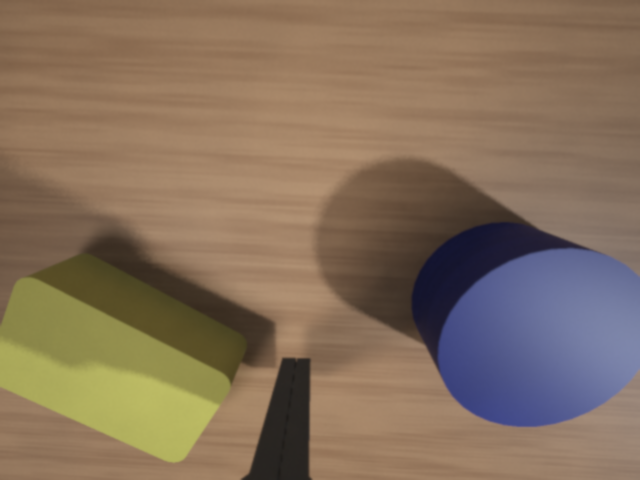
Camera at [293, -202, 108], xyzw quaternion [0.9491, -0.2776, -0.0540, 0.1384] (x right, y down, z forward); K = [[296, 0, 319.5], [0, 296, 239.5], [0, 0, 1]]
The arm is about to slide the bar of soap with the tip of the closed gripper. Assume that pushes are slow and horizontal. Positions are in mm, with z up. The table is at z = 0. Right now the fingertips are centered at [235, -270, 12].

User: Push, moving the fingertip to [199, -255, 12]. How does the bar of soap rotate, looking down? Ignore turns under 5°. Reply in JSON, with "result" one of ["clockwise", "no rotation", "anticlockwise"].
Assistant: {"result": "clockwise"}
